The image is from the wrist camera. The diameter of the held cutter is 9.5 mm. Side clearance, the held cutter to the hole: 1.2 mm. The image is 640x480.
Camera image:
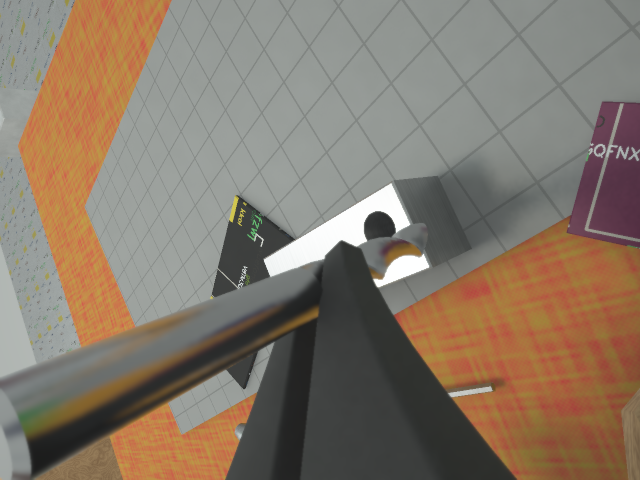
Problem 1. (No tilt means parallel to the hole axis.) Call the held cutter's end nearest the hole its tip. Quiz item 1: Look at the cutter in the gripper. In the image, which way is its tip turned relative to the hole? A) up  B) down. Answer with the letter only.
A
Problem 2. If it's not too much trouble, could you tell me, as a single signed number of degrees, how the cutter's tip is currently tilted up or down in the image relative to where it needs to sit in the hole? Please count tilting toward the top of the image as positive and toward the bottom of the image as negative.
+2°
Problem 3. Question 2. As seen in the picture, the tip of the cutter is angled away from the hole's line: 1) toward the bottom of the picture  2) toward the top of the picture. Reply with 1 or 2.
2
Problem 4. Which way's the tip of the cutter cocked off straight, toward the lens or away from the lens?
Away
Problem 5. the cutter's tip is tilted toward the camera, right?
no
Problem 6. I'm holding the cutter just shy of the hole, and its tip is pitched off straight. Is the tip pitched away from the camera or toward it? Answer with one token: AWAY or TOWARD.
AWAY
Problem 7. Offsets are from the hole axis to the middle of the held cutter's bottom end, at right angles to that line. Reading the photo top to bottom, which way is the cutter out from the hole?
Toward the bottom
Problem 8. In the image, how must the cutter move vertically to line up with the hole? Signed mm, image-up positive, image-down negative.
+6.0 mm
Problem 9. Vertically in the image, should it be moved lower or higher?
Higher
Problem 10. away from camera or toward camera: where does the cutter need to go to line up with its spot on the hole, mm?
away from camera, 12.6 mm
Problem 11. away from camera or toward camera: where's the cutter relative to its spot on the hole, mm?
toward camera, 12.6 mm
